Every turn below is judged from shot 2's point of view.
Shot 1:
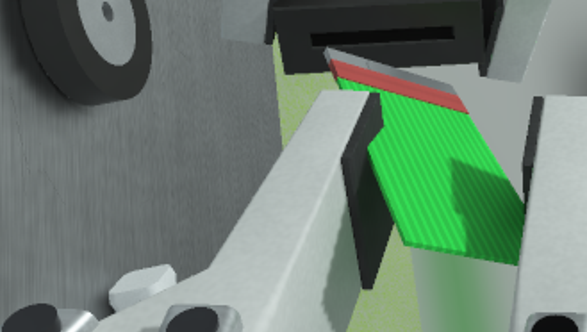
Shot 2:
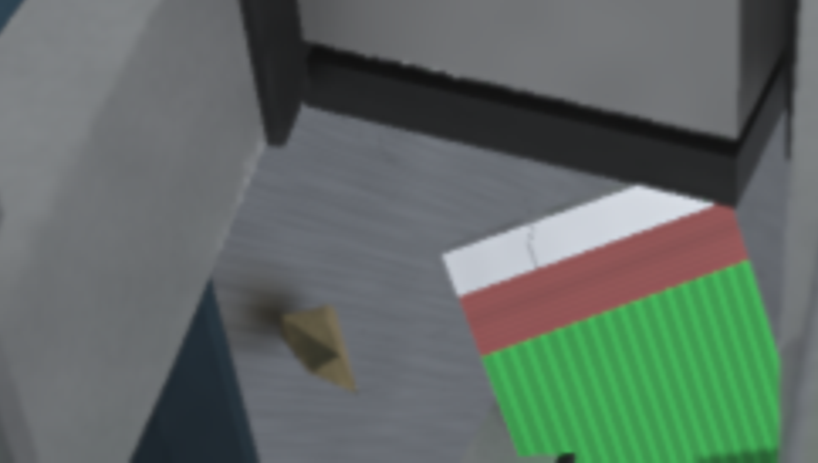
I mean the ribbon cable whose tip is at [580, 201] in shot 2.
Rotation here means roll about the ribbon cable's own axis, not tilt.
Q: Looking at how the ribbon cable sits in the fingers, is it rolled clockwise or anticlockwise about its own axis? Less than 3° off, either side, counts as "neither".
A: anticlockwise
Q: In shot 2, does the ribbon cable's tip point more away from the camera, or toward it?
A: toward
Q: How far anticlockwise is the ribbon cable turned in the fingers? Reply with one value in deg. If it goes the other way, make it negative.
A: 30
